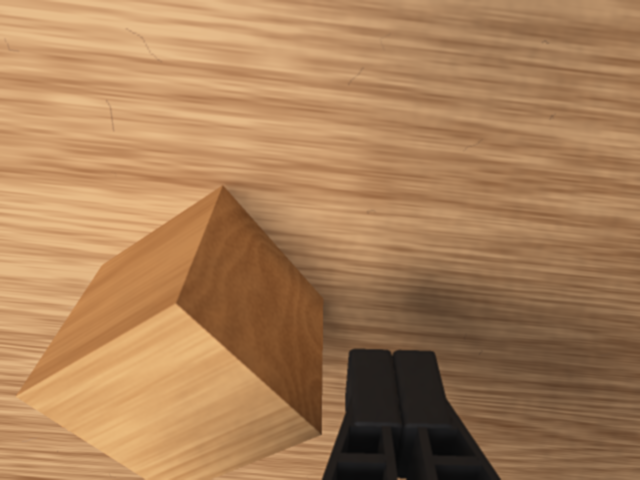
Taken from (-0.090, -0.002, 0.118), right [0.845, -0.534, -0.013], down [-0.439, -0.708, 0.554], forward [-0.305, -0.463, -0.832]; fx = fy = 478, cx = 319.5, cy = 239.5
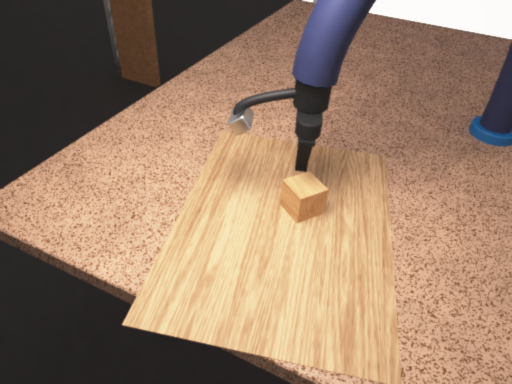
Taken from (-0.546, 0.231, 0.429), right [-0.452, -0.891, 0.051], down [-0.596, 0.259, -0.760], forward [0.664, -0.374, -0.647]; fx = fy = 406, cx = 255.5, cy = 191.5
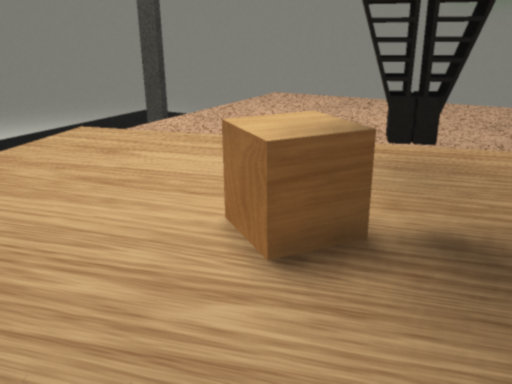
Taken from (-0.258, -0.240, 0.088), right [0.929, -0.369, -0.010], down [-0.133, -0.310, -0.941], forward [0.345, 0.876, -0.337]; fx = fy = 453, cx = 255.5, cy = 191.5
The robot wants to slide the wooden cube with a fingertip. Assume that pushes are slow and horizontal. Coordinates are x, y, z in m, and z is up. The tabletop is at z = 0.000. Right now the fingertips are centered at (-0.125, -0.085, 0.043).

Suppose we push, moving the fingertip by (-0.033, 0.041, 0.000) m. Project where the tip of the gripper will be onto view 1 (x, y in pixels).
(162, 321)

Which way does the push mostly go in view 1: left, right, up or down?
left

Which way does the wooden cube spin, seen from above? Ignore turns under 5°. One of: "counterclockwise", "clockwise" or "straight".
counterclockwise

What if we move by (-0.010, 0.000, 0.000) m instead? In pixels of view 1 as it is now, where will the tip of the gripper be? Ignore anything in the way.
(352, 390)
